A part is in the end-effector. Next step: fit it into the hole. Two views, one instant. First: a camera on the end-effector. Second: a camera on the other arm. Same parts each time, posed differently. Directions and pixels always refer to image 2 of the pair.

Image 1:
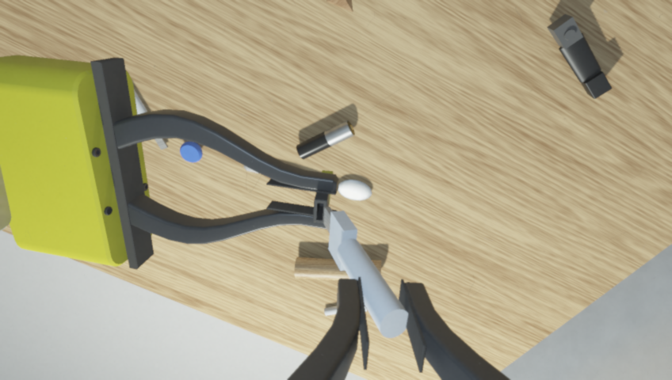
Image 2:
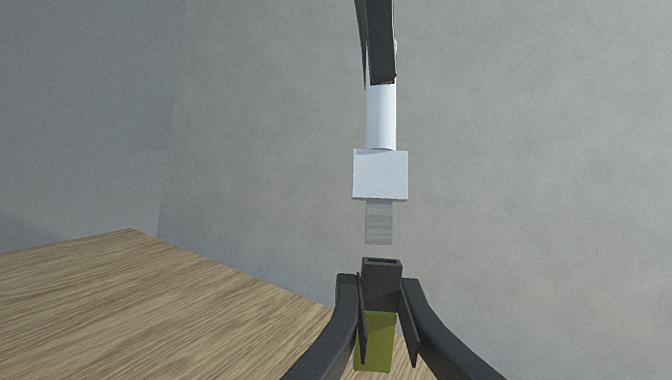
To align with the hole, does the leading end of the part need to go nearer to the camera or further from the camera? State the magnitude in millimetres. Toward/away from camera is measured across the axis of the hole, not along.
3.3 mm nearer

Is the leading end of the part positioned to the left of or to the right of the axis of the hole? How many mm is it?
1.8 mm left

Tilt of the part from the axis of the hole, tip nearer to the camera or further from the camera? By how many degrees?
21 deg nearer

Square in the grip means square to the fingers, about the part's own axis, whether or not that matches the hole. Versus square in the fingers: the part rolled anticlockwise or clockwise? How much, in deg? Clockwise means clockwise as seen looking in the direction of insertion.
0 deg

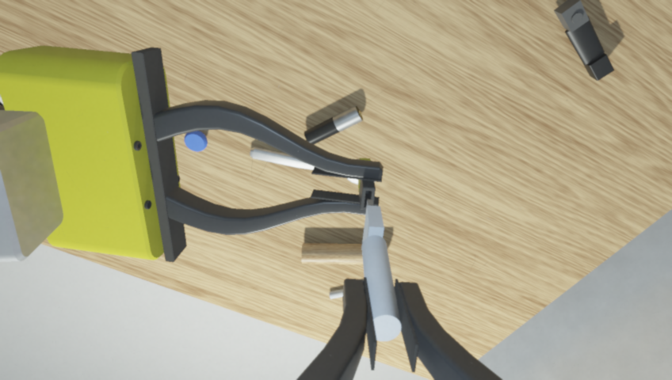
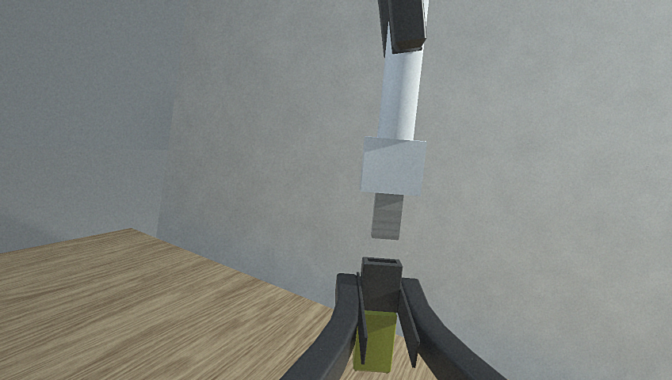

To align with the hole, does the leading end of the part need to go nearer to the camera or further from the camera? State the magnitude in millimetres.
0.0 mm

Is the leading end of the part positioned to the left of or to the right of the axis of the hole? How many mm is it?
0.0 mm

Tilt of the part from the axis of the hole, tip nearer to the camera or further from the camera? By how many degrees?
0 deg

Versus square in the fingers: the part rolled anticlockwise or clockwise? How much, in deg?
0 deg
